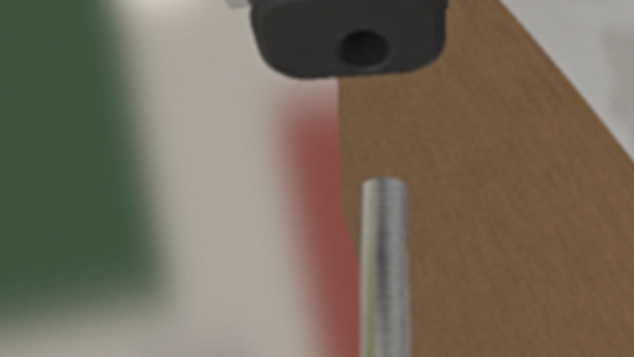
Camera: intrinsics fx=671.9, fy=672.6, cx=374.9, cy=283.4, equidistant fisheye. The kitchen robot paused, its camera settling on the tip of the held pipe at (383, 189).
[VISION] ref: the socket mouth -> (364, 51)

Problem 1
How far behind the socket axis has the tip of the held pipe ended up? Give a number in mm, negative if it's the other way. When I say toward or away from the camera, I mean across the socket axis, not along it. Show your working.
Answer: Leading end at (383, 189), socket at (364, 51)
Gap along the axis ≈ 26.6 mm
Pushed straight in, it lands at (382, 71)
Its miss has a component of 20.1 px away from the viewer
Scale that way ≈ 3.84 px/mm
Offset = 20.1 / 3.84 = 5.2 mm
=> 5.2
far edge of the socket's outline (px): (364, 69)
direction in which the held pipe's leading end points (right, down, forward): [0.00, -0.92, 0.39]
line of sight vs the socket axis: 44 deg
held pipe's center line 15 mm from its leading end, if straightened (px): (384, 272)
